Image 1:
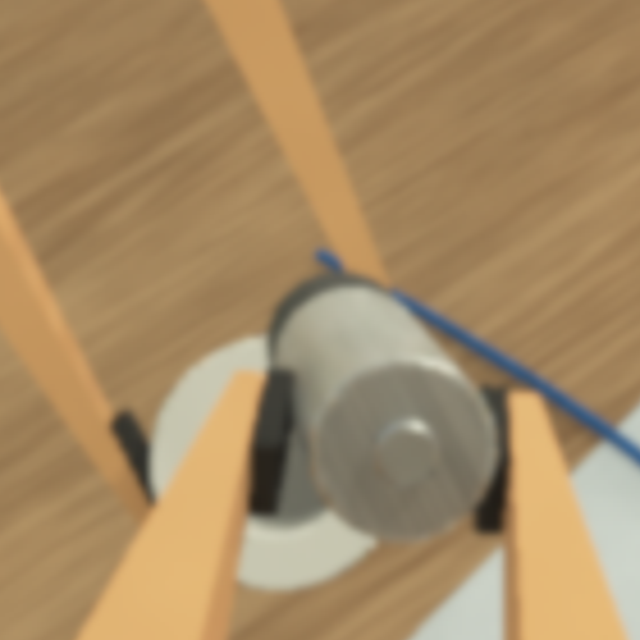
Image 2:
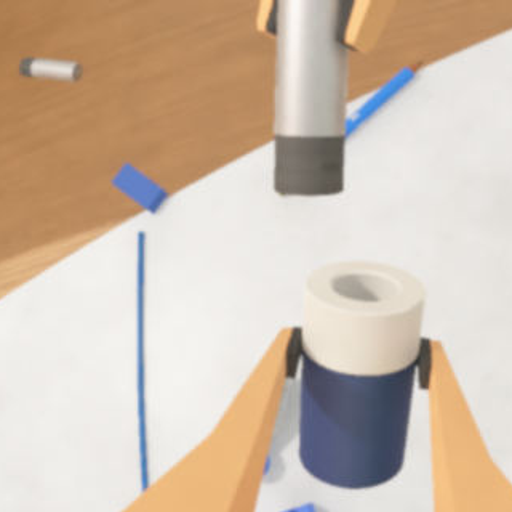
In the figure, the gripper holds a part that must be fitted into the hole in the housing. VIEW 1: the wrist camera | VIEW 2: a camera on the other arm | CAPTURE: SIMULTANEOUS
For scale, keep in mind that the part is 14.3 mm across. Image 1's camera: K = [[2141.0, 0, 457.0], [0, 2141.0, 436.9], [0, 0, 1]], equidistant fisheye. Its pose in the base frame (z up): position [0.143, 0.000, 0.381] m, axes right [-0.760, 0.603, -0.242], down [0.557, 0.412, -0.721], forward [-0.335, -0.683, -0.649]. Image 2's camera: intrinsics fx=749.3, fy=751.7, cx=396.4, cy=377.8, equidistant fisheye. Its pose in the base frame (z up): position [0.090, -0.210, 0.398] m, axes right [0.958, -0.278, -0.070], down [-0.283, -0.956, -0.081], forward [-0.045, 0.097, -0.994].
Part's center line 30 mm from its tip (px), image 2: (312, 45)
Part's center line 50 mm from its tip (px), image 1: (404, 452)
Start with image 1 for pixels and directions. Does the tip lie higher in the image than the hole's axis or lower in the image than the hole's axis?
Higher
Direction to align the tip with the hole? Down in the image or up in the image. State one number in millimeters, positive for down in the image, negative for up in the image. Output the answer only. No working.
14
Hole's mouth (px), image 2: (365, 285)
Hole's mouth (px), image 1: (276, 464)
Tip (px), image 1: (338, 342)
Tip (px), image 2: (308, 191)
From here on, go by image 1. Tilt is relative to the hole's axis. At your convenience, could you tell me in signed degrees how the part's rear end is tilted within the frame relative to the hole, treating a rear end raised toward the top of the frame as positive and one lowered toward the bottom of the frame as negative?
-8°
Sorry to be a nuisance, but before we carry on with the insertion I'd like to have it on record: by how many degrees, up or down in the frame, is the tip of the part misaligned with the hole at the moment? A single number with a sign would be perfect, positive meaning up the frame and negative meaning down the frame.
+8°
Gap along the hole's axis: 24 mm
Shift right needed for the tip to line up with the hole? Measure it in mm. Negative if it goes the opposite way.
-8
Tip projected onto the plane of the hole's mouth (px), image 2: (303, 297)
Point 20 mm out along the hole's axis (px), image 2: (372, 202)
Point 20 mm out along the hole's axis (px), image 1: (264, 480)
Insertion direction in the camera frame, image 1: [-0.02, -0.07, 1.00]
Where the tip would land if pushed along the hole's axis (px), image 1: (345, 337)
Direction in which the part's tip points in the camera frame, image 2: [-0.05, 0.93, 0.37]
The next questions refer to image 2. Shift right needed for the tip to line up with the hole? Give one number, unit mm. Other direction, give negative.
14
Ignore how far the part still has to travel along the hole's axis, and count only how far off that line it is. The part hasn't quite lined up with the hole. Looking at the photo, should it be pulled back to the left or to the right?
It should be pulled back to the right.
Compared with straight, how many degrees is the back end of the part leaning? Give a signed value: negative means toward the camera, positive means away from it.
+11°
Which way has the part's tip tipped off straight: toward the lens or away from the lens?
Toward the lens, by 11°.
